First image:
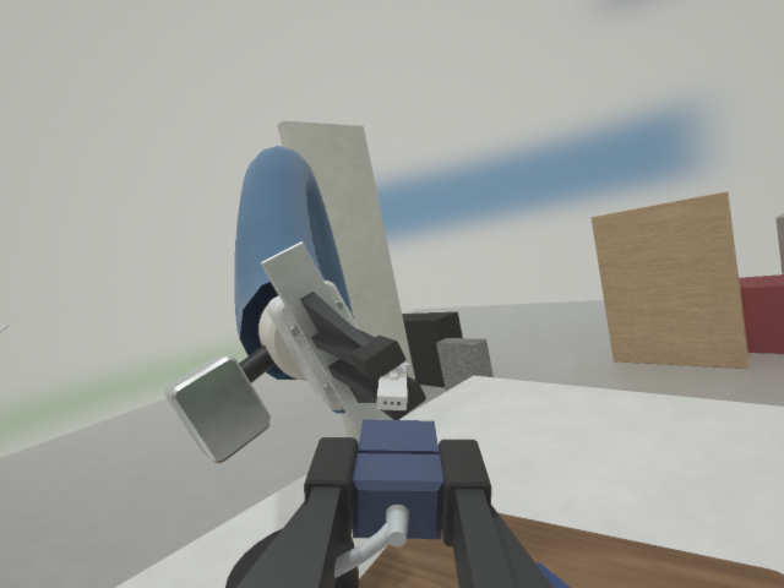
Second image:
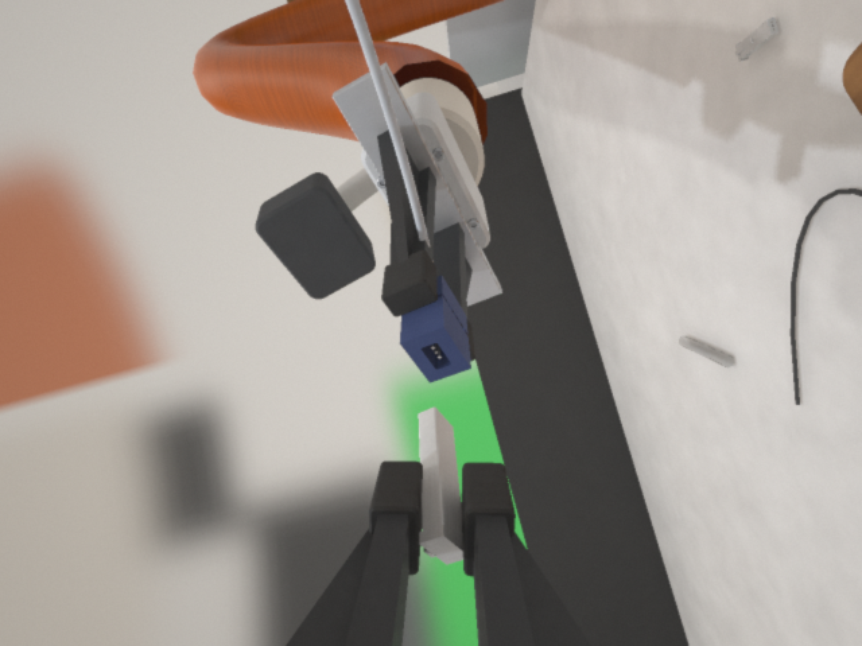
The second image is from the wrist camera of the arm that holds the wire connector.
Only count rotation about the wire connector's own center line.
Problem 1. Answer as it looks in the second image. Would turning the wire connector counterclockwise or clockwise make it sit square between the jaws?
Clockwise
